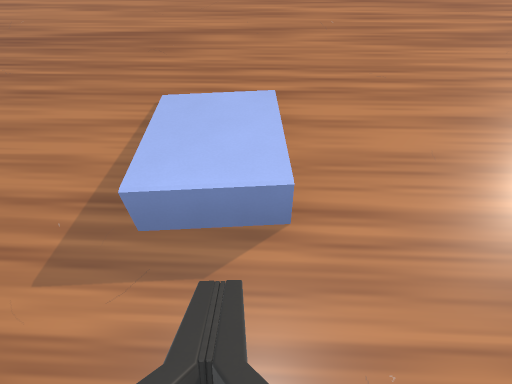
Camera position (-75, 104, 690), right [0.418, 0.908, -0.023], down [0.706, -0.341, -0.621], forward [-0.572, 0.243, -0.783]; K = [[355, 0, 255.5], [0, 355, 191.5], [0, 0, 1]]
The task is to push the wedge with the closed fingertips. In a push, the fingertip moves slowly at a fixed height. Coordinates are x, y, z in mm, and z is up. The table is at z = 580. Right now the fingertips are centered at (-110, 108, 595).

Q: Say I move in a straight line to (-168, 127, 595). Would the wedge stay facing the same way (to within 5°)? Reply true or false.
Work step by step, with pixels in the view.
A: The push goes from (222, 318) to (212, 154).
In the view, it goes mostly up.
The center of mass is at (214, 156). Projected to the push's height, it's at (212, 143).
The push's line passes through the center of mass.
Pushing up, through the center of mass, slides it with almost no turn.
Answer: true
